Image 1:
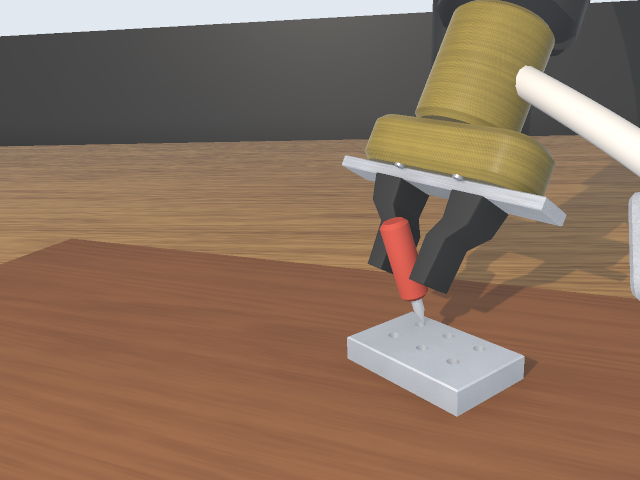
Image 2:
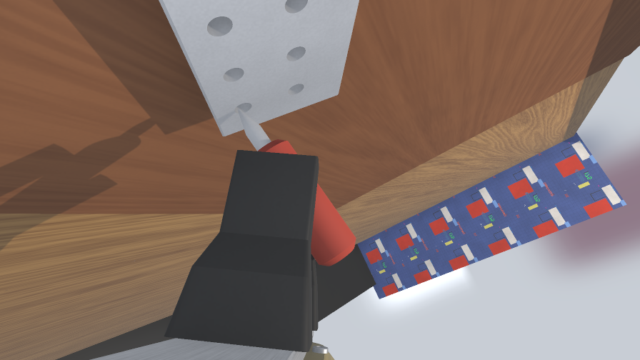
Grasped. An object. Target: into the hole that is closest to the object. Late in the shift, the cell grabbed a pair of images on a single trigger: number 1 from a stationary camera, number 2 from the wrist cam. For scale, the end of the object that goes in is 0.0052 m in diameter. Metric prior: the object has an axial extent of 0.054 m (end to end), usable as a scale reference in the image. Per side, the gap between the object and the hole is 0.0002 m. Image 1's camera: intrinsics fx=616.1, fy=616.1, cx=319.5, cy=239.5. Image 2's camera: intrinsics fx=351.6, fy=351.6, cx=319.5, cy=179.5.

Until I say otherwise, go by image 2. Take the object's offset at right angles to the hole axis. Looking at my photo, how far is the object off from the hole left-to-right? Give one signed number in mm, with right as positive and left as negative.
-1 mm
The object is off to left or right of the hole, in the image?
Left
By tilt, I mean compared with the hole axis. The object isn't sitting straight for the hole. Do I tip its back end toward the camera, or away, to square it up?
Toward
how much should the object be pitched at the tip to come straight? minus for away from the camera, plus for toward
-10°
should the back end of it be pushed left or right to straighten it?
left
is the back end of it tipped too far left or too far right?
right
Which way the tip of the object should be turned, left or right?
It should be turned to the right.
